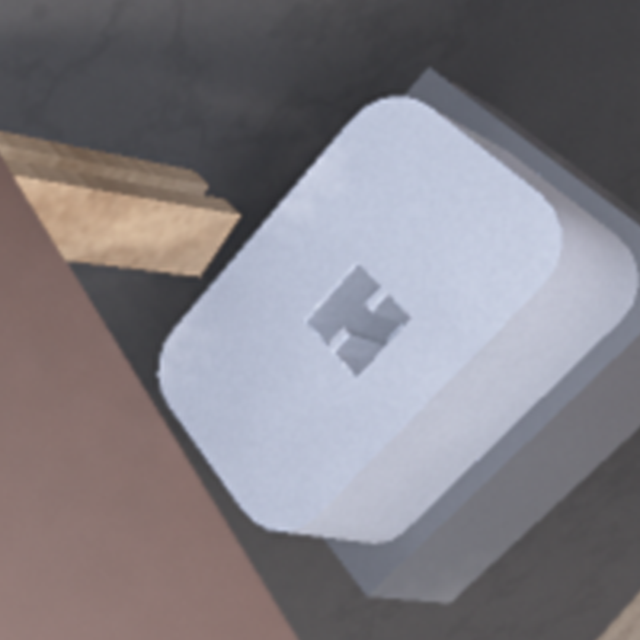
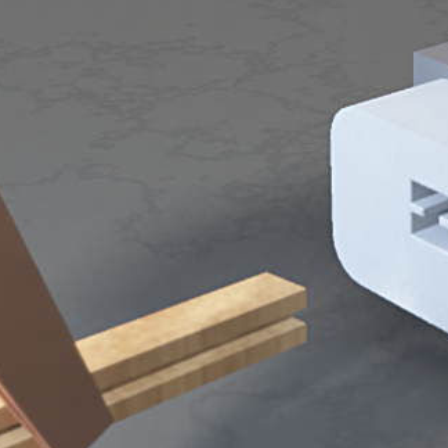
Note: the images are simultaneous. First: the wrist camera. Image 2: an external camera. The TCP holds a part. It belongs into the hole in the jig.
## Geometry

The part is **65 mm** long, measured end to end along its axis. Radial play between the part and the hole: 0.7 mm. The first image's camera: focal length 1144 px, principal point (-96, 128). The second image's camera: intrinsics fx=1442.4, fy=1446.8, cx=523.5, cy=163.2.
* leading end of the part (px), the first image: (196, 222)
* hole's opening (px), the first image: (355, 319)
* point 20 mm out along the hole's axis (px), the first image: (271, 290)
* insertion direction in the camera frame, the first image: [0.77, 0.28, 0.57]
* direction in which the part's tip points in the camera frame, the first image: [0.79, 0.15, 0.59]
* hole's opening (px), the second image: (430, 217)
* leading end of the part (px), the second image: (286, 306)
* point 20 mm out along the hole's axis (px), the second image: (342, 250)
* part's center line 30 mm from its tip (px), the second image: (139, 364)
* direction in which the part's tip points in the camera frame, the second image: [0.62, -0.22, 0.75]
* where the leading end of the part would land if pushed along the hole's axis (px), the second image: (423, 251)
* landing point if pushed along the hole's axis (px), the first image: (330, 272)
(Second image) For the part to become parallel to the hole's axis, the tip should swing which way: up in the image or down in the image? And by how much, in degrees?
0 degrees
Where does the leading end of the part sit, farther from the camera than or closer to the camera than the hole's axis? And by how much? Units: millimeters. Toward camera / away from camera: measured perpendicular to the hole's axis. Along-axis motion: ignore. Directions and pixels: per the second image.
farther, 6 mm
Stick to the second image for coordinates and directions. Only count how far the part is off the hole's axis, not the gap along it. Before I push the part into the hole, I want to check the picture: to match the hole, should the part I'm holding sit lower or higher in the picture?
higher
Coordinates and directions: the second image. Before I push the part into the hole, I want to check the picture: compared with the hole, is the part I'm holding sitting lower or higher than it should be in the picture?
lower
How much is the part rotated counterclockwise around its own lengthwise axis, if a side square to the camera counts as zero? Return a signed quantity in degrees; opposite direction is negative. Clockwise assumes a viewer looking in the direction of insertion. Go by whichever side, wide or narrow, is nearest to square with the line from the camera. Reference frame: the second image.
-31
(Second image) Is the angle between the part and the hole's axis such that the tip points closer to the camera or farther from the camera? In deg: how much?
farther, 7 degrees
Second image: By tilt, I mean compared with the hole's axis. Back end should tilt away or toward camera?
away
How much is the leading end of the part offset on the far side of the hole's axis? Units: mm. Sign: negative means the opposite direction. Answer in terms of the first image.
6
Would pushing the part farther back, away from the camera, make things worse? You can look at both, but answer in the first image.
Yes
